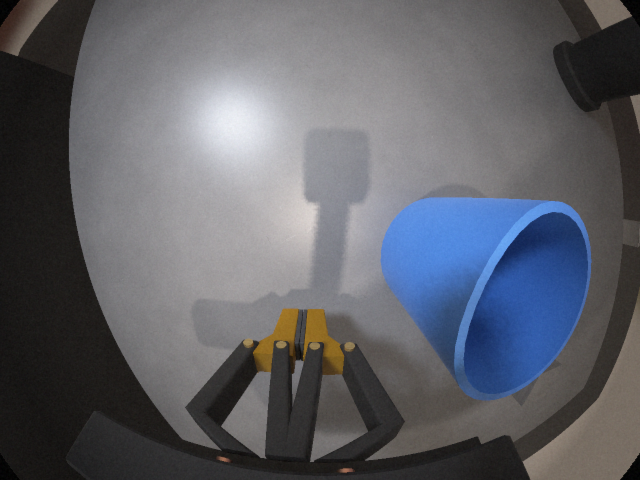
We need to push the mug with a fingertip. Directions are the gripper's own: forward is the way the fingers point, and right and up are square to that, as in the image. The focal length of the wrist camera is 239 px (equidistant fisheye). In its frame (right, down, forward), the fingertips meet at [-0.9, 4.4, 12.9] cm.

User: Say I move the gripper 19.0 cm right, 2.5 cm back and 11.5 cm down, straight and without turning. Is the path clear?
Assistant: Yes.

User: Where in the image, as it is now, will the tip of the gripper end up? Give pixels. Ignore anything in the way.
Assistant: [504, 406]
